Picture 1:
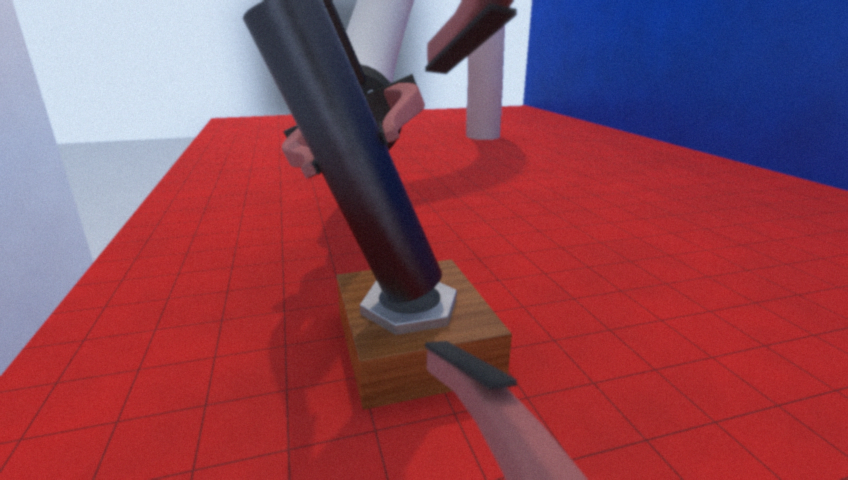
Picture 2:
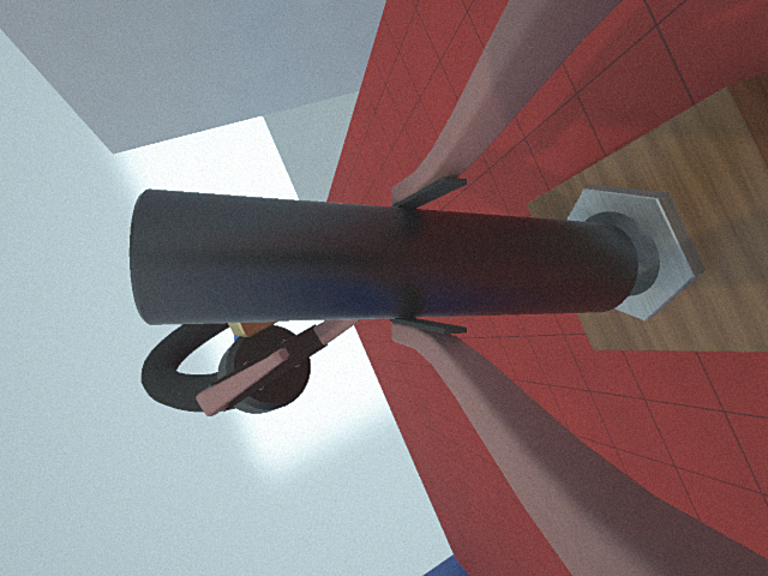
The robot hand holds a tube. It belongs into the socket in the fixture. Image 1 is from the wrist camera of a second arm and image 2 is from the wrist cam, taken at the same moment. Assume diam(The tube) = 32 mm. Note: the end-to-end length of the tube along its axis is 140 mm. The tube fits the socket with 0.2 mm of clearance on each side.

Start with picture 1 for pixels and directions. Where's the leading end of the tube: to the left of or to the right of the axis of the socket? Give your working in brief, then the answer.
Tip at (413, 283), socket at (409, 296)
Gap along the axis ≈ 8.4 mm
Pushed straight in, it lands at (413, 297)
Its miss has a component of 3.6 px to the right
Scale that way ≈ 1.92 px/mm
Offset = 3.6 / 1.92 = 1.9 mm
=> right

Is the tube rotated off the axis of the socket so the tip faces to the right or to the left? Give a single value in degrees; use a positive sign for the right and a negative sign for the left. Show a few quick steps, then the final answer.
Tip at (413, 283)
50 mm back along its center line: (372, 198)
If it were straight, that would be at (412, 190)
The difference has a component of 40.1 px to the left
At about 2.12 px/mm, that's 40.1 / 2.12 = 18.9 mm
Its tail end leans asin(18.9 / 50) = 22° that way, so its tip points to the right
=> 22

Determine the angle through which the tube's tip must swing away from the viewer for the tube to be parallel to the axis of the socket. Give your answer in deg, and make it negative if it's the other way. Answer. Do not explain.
-1

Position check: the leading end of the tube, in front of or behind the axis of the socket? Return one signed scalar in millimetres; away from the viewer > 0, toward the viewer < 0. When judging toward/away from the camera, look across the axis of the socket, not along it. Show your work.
Picture 1: tip at (413, 283), socket at (409, 296)
Picture 2: tip at (595, 267), socket at (613, 254)
Let g be the gap along the axis, d the offset away from picture 1's camera, and s the offset to the right in picture 1
s ≈ 1.9 mm
In picture 1 it looks 6.7 mm out along the axis: 0.86 g + 0.51 d = 6.7
In picture 2 it looks 7.0 mm out along the axis: 0.69 g - 0.66 d + 0.3 s = 7.0
Solving: g = 8.4 mm, d = -1.0 mm
=> -1.0

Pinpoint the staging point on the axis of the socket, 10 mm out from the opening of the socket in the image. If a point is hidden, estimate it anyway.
(409, 279)

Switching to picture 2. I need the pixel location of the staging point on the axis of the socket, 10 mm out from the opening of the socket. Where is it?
(593, 264)

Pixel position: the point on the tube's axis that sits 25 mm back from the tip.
(539, 266)

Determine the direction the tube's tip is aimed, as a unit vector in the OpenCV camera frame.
[0.94, 0.00, 0.34]

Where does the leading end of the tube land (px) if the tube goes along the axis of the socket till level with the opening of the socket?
(612, 259)

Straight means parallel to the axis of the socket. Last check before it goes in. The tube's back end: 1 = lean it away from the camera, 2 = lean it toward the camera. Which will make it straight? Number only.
1

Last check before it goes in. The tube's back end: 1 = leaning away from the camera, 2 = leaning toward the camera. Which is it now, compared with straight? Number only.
2
